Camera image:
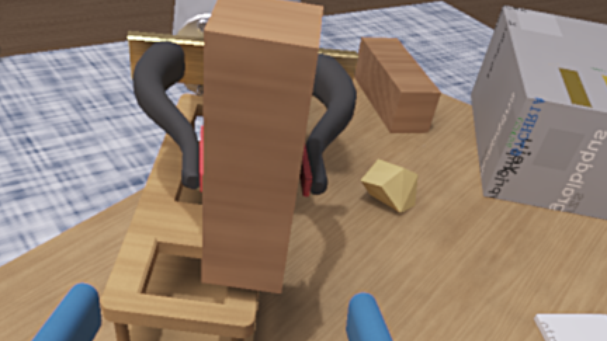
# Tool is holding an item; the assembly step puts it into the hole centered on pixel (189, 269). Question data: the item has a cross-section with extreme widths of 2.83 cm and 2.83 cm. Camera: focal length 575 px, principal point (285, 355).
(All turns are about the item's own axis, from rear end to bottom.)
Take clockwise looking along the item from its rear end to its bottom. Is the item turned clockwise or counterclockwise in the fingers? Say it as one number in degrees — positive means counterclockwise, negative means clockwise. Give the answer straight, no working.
-10
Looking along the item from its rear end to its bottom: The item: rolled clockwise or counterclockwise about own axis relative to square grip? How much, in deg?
Clockwise, 10 degrees
